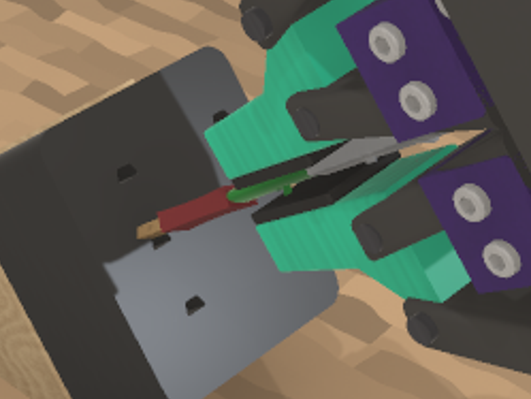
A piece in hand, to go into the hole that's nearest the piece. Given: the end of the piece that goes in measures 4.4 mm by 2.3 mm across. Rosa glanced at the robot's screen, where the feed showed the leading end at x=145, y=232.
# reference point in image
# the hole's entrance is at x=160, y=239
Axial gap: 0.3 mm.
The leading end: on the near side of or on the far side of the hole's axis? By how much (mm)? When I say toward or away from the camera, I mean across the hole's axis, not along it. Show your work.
Leading end at x=145, y=232, hole at x=160, y=239
Gap along the axis ≈ 0.3 mm
Pushed straight in, it lands at x=144, y=232
Its miss has a component of 12.8 px to the near side
Scale that way ≈ 4.48 px/mm
Offset = 12.8 / 4.48 = 2.9 mm
So: Near side, 2.9 mm

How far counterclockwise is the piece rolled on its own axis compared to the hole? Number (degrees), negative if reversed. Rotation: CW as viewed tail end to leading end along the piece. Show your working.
Across its leading end, its midline runs from x=143, y=225 to x=146, y=238
Matched to the hole, that would run from x=142, y=226 to x=148, y=237
So it's rolled about 19° clockwise
So: -19

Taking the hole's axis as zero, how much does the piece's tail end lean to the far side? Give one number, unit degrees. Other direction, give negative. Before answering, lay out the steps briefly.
Leading end at x=145, y=232
50 mm back along its center line: x=351, y=152
If it were straight, that would be at x=337, y=160
The difference has a component of 16.6 px to the far side
At about 4.84 px/mm, that's 16.6 / 4.84 = 3.4 mm
Its tail end leans asin(3.4 / 50) = 4° that way, so its leading end points to the near side
So: 4

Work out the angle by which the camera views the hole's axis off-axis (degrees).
38°

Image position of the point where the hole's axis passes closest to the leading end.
x=161, y=238
